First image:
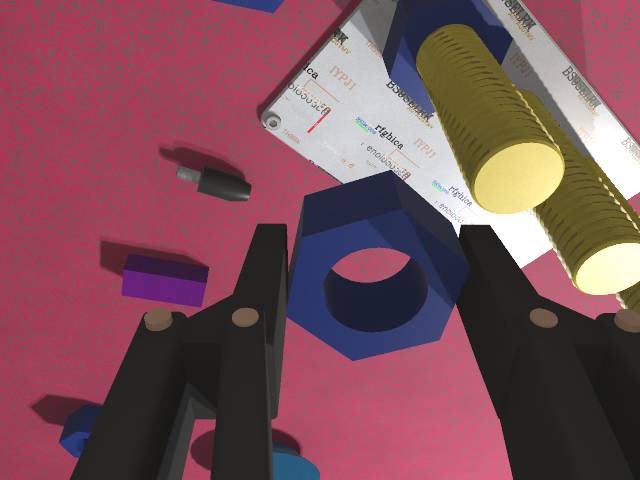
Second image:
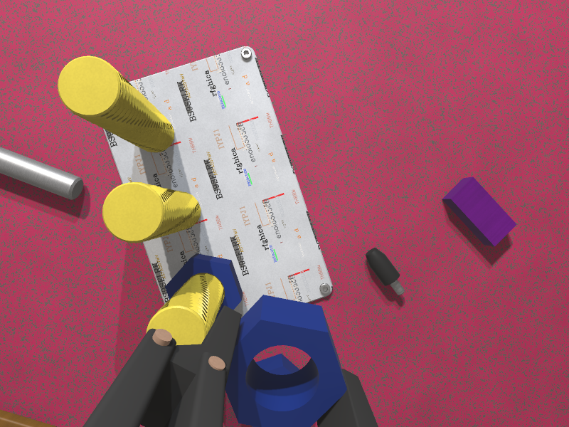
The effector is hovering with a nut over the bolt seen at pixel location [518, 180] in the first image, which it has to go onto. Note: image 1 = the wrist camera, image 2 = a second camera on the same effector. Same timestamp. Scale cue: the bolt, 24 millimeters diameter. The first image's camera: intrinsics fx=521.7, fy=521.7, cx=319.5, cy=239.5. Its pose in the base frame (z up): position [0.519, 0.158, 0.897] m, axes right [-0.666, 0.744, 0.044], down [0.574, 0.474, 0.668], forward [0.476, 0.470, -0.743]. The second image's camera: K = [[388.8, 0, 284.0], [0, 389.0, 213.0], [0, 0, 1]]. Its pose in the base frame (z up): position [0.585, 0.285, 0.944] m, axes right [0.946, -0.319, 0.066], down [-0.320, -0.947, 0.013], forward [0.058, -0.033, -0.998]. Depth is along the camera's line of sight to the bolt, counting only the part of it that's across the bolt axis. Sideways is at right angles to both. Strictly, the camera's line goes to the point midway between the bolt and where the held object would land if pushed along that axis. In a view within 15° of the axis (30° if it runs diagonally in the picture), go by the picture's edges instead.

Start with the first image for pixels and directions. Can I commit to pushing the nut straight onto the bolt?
Not yet. Tilt the nut's back end 11° away from the camera, pivoting on its leading end. Move the nut 40.7 mm right and 1.2 mm towards the camera. Then push it straight on.
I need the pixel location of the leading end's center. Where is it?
[368, 245]
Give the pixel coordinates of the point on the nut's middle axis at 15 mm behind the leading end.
[373, 278]
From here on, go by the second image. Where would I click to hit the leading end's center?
[281, 346]
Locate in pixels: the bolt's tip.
[176, 336]
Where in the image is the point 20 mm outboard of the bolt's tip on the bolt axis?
[163, 355]
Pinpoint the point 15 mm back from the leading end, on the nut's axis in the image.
[282, 369]
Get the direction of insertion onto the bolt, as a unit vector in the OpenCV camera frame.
[-0.07, -0.01, 1.00]
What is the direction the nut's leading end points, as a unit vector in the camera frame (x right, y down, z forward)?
[-0.01, -0.19, 0.98]
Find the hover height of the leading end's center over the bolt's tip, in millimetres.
3.9
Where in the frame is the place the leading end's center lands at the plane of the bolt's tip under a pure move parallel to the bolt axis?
[281, 342]
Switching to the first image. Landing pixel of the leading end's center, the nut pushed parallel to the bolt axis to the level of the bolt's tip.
[366, 235]
